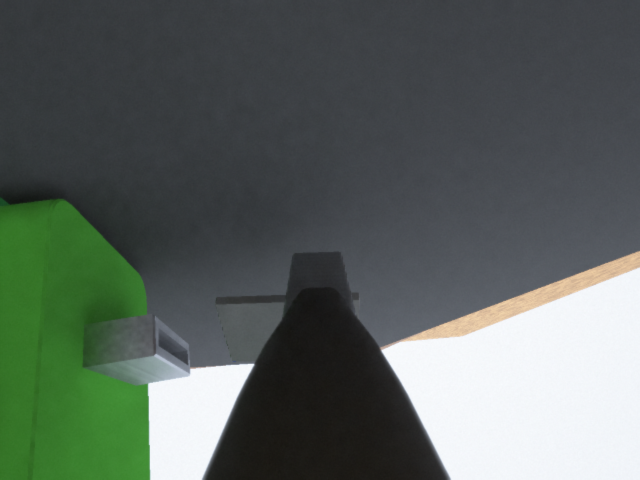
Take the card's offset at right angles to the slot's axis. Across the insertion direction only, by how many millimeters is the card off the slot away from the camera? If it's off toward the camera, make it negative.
+3 mm
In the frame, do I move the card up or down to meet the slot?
down
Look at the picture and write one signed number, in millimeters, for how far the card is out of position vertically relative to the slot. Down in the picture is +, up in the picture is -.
-2 mm
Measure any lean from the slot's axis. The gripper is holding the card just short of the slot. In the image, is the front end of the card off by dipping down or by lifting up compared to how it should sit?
up
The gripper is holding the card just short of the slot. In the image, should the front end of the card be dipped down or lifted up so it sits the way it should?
down
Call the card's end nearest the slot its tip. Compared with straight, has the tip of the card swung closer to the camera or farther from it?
farther
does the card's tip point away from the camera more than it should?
yes
